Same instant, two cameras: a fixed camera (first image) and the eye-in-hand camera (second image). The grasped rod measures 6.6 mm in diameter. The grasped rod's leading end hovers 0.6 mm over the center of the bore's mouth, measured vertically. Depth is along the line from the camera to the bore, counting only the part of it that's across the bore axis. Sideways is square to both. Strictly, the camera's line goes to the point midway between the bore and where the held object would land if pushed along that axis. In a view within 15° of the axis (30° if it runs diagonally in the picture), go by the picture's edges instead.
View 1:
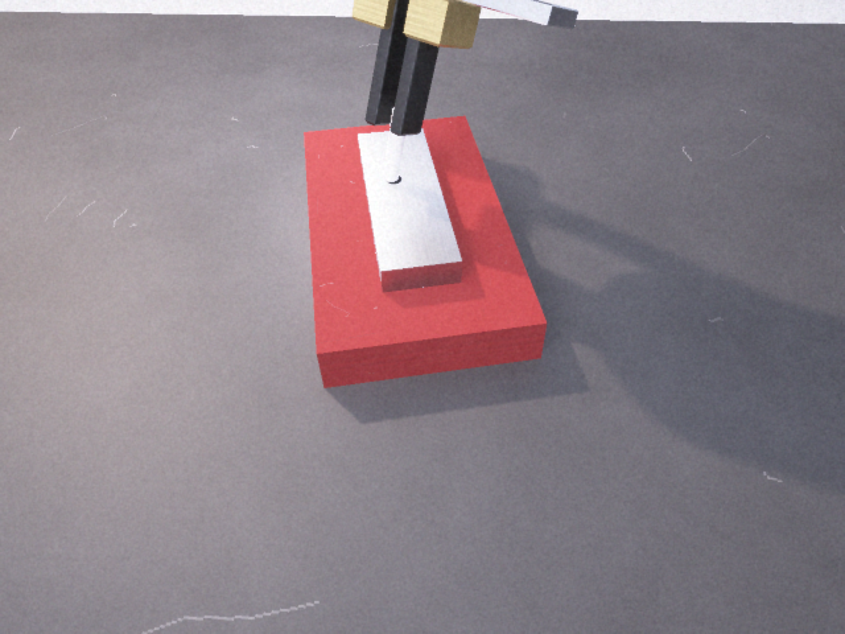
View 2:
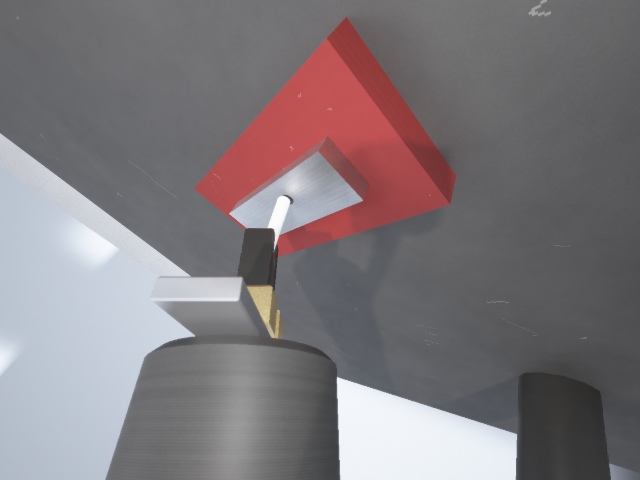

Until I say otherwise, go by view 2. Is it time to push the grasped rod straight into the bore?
Not yet. Swing the grasped rod's tail end 11.5 degrees left and 2.4 degrees closer to the camera, pivoting on its tip. Shift the grasped rod 1.7 mm right. Then guide it straight in.
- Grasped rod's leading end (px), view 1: [389, 179]
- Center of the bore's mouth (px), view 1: [393, 179]
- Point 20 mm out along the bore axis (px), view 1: [391, 137]
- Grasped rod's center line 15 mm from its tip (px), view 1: [395, 147]
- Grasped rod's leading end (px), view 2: [284, 198]
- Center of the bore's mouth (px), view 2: [288, 199]
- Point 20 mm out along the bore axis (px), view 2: [270, 228]
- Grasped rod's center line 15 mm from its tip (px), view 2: [276, 222]
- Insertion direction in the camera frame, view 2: [0.38, -0.77, 0.51]
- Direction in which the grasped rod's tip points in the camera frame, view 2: [0.23, -0.87, 0.43]
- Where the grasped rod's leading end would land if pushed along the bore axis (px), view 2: [285, 197]
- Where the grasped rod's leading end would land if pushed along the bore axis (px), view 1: [390, 180]

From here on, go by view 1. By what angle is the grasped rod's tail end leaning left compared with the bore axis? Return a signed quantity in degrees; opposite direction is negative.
-11.6

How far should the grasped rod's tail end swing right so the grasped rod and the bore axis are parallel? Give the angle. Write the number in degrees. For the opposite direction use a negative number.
-11.6

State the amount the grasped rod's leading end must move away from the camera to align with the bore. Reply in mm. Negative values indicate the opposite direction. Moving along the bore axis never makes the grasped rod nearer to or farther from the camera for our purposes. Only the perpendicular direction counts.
0.6
